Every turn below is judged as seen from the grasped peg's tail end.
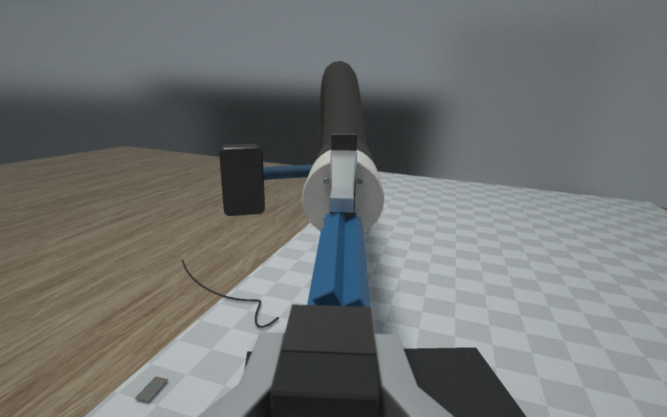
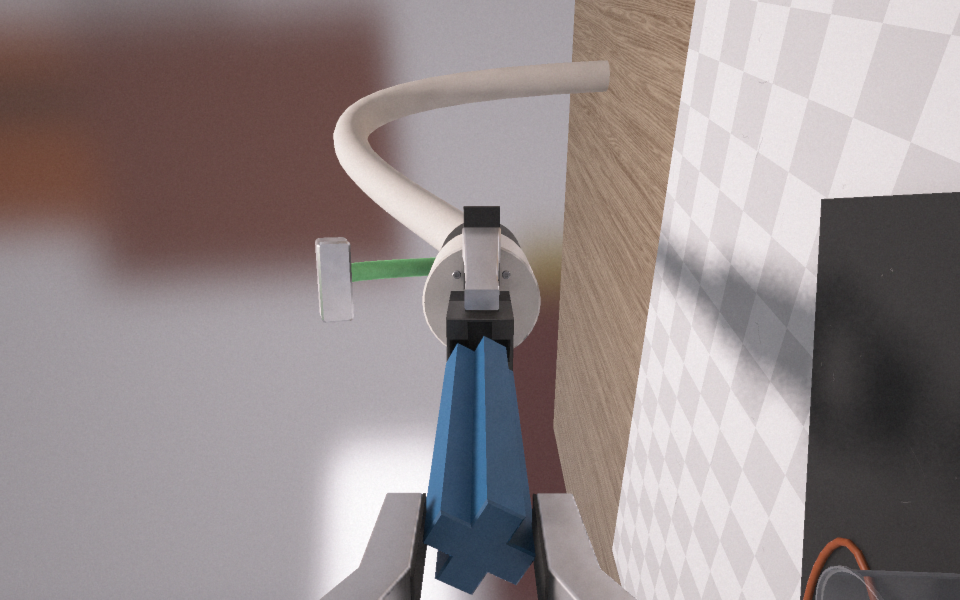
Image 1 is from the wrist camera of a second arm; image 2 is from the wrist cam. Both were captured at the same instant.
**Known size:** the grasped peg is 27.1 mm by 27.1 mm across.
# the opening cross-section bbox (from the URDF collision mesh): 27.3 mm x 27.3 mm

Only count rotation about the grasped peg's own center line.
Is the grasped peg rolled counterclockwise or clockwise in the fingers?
clockwise
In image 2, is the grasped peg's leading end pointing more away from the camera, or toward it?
away
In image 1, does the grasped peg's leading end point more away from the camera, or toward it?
toward
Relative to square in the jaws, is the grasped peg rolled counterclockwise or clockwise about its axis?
clockwise
